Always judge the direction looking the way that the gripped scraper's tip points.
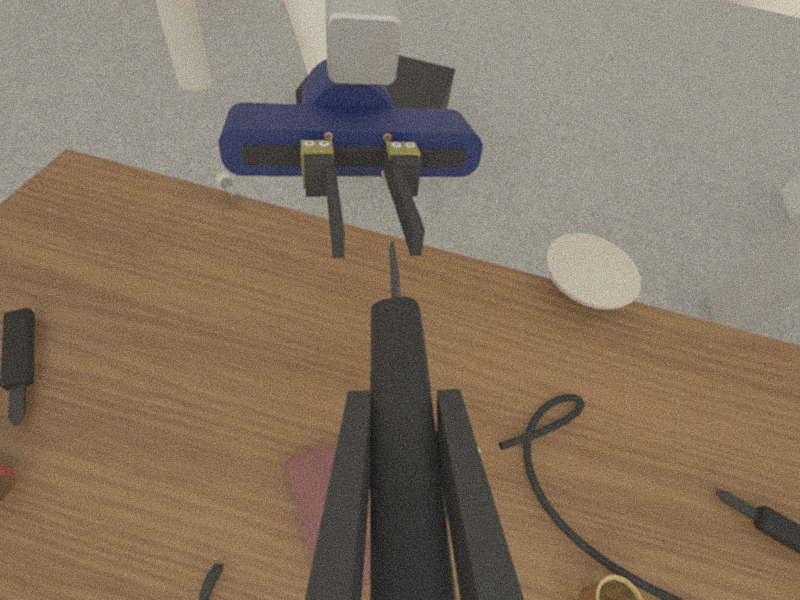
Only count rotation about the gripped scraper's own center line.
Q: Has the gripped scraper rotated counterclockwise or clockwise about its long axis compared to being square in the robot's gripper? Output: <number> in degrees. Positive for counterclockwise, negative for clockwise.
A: +8
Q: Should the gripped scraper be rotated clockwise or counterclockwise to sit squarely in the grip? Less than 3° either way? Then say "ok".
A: clockwise
